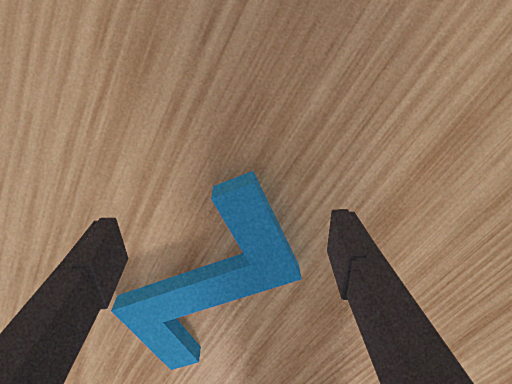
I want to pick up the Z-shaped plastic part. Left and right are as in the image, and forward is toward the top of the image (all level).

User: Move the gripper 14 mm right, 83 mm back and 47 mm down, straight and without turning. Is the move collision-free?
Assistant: No

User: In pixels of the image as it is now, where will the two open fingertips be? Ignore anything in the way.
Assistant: (198, 293) and (320, 288)

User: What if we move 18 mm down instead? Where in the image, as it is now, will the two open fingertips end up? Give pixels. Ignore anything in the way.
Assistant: (136, 209) and (319, 203)

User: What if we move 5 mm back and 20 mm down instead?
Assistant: (140, 217) and (317, 211)

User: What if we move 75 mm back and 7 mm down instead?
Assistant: (158, 344) and (308, 338)
